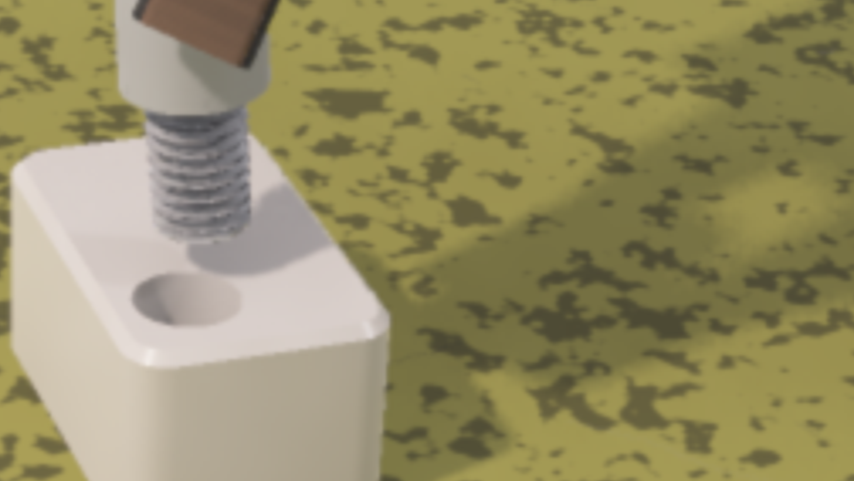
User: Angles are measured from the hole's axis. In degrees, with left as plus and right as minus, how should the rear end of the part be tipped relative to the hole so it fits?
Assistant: -5°
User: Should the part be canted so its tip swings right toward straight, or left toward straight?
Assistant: Left
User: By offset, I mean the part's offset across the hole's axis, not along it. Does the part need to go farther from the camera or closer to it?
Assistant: Closer to the camera, by 10.2 mm.
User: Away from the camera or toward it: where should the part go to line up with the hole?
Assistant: Toward it
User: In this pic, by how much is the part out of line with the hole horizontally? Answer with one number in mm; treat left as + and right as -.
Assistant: -1.8 mm
